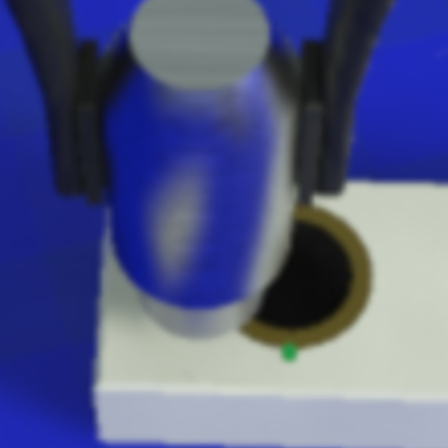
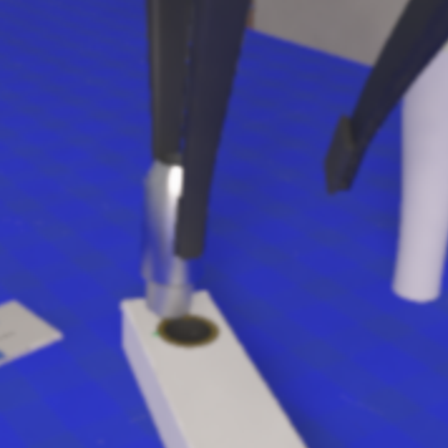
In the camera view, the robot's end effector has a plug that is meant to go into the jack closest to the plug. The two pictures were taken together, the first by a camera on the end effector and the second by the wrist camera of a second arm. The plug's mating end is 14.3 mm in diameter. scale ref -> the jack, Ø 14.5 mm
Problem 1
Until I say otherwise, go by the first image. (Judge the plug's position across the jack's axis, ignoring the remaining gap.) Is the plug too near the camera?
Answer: Yes
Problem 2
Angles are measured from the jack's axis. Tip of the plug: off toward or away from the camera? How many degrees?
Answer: Toward, 3°
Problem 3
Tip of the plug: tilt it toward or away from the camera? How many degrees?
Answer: Away, 3°
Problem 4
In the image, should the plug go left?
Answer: No
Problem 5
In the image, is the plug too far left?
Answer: Yes
